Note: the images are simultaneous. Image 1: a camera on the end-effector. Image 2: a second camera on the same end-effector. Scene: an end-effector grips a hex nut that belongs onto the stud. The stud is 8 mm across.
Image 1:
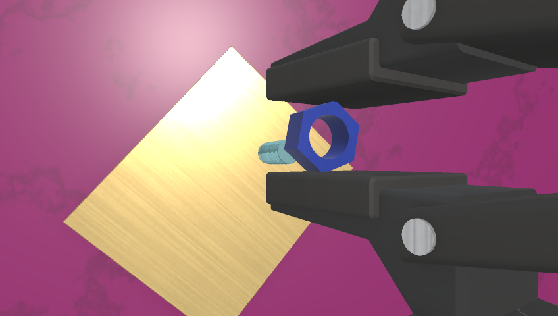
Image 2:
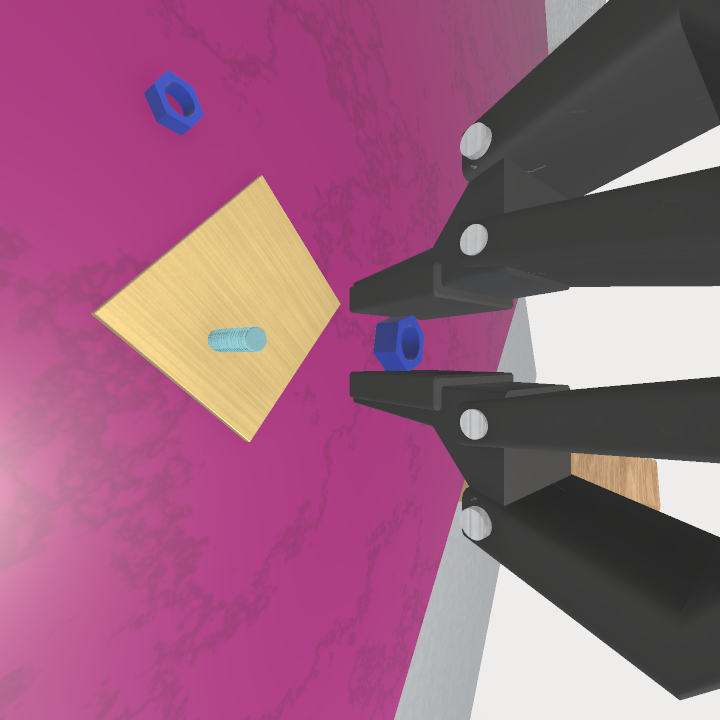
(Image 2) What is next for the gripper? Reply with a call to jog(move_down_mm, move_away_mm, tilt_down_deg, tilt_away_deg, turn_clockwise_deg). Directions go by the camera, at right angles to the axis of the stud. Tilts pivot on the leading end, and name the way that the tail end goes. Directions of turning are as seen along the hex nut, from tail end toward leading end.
jog(-2.2, -10.1, 1, 3, 0)
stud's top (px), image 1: (289, 151)
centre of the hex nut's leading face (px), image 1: (313, 138)
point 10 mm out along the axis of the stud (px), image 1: (301, 150)
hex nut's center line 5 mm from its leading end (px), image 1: (325, 137)
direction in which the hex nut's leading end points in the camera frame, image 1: [-0.38, 0.00, 0.92]
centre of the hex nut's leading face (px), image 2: (388, 343)
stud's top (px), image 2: (256, 339)
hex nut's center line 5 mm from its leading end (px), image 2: (404, 343)
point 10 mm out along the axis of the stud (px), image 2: (278, 338)
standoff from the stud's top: 41 mm
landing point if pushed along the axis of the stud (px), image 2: (282, 345)
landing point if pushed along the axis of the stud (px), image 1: (257, 146)
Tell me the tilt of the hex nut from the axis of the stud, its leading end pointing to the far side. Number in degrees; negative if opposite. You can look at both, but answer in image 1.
-3
